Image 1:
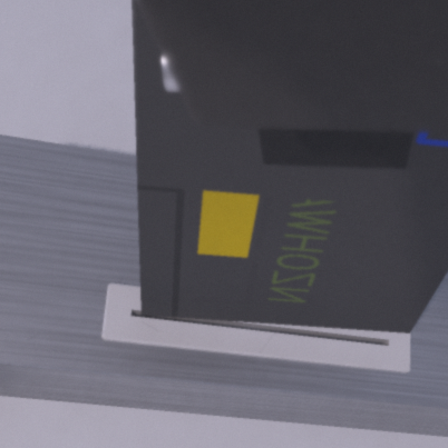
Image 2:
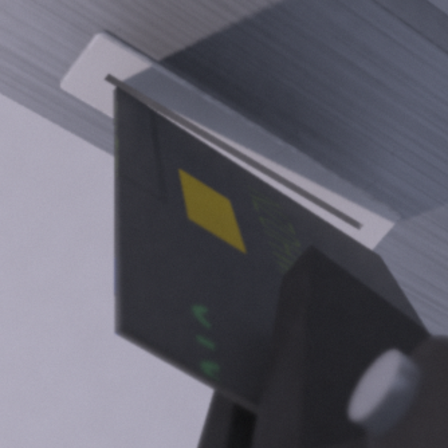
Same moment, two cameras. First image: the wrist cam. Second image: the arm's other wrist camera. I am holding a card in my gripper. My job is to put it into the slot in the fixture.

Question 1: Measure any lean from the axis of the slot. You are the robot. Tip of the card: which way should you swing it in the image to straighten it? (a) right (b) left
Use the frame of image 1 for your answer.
b
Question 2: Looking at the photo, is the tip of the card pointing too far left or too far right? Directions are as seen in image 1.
It's pointing too far right.
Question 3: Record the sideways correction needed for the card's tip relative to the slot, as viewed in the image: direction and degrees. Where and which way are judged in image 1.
Left, 7°
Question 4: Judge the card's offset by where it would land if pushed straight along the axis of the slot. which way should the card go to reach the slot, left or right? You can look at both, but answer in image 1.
left
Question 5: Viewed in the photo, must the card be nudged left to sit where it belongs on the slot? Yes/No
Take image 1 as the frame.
Yes
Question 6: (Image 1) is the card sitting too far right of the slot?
yes
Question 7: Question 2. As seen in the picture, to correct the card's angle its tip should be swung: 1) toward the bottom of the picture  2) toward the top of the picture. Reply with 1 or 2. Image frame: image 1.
2
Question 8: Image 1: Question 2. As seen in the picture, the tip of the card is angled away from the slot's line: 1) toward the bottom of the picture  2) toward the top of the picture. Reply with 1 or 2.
1
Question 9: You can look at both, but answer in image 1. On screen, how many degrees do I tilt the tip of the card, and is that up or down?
11°, up
